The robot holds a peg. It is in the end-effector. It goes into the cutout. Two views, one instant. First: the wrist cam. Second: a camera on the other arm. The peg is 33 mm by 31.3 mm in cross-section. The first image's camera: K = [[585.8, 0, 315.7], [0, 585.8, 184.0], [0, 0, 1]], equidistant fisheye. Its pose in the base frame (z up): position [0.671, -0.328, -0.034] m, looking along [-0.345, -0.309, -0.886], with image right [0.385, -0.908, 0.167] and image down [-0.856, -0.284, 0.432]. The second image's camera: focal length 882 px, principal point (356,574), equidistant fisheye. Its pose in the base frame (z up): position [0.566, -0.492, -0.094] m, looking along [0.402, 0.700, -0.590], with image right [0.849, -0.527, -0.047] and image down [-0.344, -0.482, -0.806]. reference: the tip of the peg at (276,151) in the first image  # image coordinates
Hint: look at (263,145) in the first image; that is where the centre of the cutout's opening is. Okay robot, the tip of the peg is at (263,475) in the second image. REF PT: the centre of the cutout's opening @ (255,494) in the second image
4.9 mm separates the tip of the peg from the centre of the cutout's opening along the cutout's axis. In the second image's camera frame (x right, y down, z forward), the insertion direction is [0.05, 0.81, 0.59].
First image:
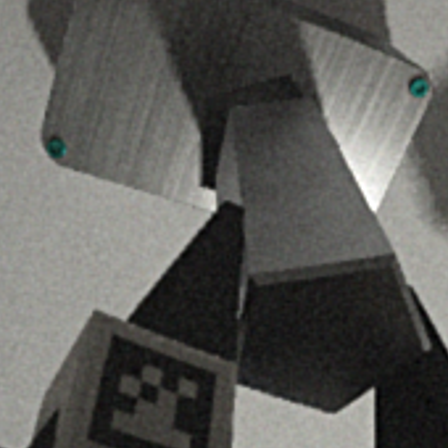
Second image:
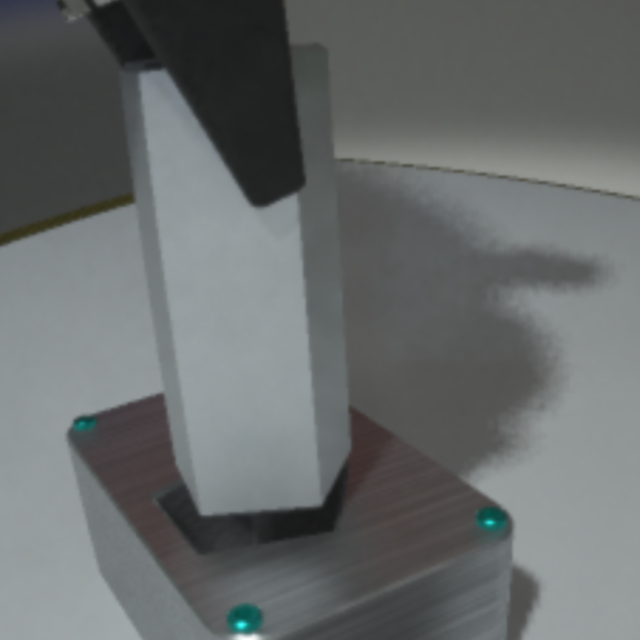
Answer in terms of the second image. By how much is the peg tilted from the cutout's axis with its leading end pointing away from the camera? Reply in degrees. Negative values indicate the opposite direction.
0
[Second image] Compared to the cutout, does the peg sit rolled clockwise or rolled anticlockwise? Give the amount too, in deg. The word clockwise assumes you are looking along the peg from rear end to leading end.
Clockwise, 10 degrees
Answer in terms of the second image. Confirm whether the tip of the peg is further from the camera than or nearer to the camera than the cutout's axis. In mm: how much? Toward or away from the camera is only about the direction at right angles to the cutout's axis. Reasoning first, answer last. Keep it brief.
The second image: leading end at (263,475), cutout at (255,494)
The first image: leading end at (276,151), cutout at (263,145)
Let g be the gap along the axis, d the offset away from the second image's camera, and s the offset to the right in the second image
s ≈ 1.9 mm
In the second image it looks 3.2 mm out along the axis: 0.86 g + 0.51 d = 3.2
In the first image it looks 2.4 mm out along the axis: 0.38 g - 0.76 d - 0.52 s = 2.4
Solving: g = 4.9 mm, d = -2.0 mm
=> Nearer, 2.0 mm
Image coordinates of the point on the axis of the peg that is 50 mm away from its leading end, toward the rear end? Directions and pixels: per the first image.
(304,256)
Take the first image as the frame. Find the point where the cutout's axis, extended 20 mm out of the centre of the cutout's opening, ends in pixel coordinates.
(270,176)
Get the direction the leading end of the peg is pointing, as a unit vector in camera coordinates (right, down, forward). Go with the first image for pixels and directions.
[-0.17, -0.43, 0.89]
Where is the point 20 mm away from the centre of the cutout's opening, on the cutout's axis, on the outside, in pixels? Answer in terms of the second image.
(242,397)
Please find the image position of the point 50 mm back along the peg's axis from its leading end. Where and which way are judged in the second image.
(233,204)
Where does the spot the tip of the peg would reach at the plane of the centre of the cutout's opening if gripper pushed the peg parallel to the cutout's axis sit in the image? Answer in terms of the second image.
(265,498)
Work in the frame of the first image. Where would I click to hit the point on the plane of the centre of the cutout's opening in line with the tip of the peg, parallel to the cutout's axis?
(274,144)
